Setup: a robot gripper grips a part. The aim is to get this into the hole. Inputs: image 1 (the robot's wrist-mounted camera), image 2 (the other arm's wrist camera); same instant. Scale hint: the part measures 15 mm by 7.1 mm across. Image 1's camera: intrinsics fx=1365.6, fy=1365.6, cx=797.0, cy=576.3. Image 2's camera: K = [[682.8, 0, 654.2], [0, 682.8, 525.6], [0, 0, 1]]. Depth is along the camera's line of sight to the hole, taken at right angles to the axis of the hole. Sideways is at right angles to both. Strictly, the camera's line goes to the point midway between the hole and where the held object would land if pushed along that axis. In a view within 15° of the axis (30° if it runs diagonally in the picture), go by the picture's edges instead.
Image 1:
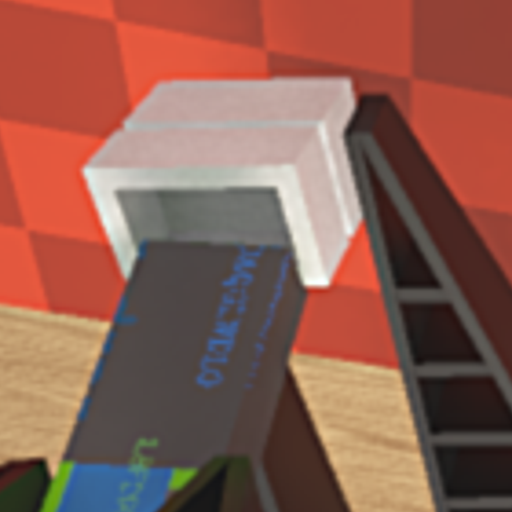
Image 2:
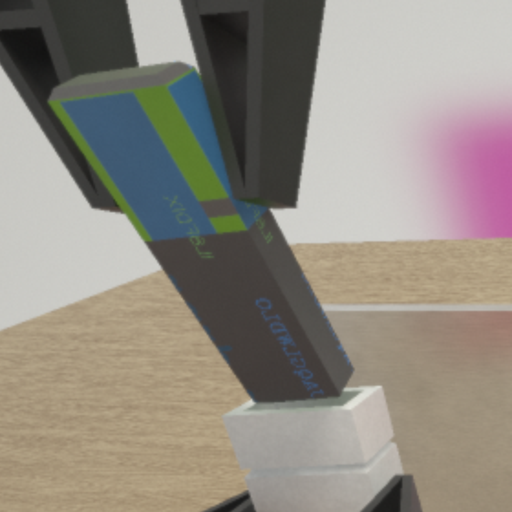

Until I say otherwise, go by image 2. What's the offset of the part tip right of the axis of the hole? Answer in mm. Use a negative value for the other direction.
0.8
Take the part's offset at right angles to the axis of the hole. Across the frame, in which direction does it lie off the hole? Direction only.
right
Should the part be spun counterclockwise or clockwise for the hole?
Counterclockwise
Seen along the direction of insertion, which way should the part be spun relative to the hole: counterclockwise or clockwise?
It should be spun counterclockwise.
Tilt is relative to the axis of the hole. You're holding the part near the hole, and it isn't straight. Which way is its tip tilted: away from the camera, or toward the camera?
away
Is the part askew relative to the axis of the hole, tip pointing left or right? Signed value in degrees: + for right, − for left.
12.7
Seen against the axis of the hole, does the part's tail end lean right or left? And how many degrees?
12.7° left
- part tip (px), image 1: [229, 259]
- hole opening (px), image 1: [208, 228]
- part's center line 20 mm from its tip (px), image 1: [177, 418]
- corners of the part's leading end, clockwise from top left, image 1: [157, 239], [283, 246], [299, 279], [177, 272]
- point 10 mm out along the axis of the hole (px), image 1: [175, 276]
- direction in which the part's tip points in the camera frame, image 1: [0.06, -0.88, 0.47]
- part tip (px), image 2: [307, 390]
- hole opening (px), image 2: [305, 400]
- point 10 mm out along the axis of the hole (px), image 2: [287, 341]
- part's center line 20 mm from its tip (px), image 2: [240, 278]
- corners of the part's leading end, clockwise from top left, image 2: [277, 384], [350, 378], [339, 397], [265, 403]
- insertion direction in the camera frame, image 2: [0.06, 0.89, 0.46]
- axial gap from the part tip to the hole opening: 2.2 mm
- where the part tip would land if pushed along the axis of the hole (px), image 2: [311, 403]
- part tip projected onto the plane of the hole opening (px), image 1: [236, 249]
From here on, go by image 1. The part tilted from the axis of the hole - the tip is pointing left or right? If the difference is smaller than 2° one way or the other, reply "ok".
left
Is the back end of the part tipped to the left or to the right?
right
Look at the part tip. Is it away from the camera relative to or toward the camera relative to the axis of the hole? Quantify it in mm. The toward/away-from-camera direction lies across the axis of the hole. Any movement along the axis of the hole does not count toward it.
0.3 mm away
